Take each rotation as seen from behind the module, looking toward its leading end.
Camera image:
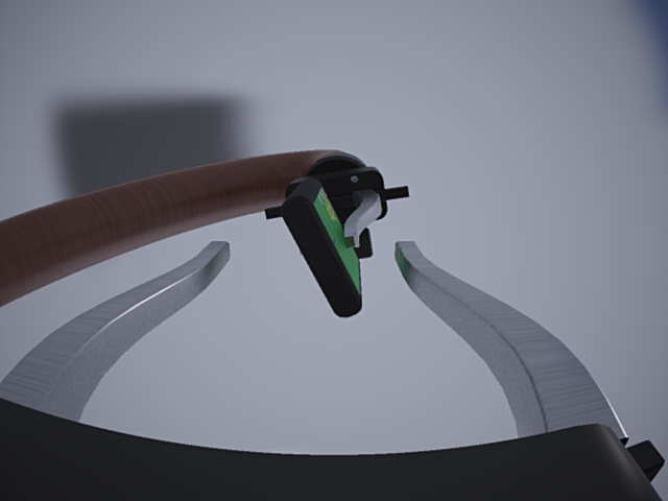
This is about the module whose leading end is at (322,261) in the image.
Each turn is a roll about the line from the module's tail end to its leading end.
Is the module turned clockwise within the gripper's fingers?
yes

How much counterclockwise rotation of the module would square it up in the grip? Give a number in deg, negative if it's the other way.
+16
